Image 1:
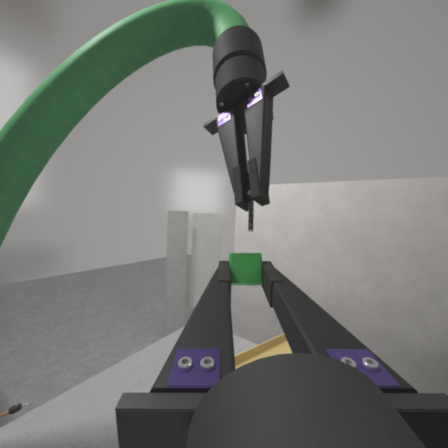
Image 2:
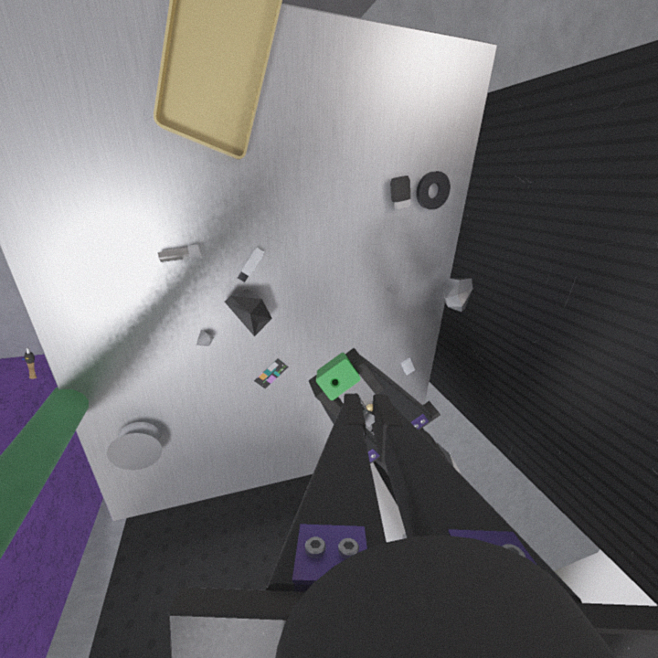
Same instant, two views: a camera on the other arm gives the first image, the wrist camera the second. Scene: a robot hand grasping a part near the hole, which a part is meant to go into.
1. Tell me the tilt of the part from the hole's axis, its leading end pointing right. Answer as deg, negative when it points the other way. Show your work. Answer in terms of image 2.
Leading end at [355, 396]
30 mm back along its center line: [364, 413]
If it were straight, that would be at [361, 413]
The difference has a component of 3.3 px right
At about 1.7 px/mm, that's 3.3 / 1.7 = 1.9 mm
Its tail end leans asin(1.9 / 30) = 4° that way, so its leading end points left
Final answer: -4
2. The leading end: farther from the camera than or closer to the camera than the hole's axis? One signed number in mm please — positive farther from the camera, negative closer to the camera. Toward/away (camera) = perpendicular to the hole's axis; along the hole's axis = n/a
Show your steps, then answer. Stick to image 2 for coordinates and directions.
Image 2: leading end at [355, 396], hole at [335, 382]
Image 1: leading end at [250, 231], hole at [241, 255]
Let g be the gap along the axis, d the offset away from image 2's camera, and s the offset to the right in image 2
s ≈ 11.4 mm
In image 2 it looks 11.3 mm out along the axis: 0.3 g + 0.95 d - 0.08 s = 11.3
In image 1 it looks 21.2 mm out along the axis: 0.98 g + 0.21 d + 0.06 s = 21.2
Solving: g = 19.5 mm, d = 6.7 mm
Final answer: 6.7
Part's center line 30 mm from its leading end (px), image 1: [251, 200]
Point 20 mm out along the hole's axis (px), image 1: [240, 234]
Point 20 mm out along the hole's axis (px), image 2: [336, 391]
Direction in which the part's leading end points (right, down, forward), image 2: [-0.10, -0.13, 0.99]
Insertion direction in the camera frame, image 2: [-0.04, -0.14, 0.99]
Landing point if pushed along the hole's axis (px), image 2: [352, 386]
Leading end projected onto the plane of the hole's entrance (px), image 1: [251, 252]
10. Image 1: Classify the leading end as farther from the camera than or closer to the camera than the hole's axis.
Closer
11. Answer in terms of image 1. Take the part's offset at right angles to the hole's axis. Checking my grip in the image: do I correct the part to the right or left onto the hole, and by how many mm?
Left, 9.4 mm
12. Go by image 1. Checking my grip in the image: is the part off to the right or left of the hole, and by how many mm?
Right, 9.4 mm
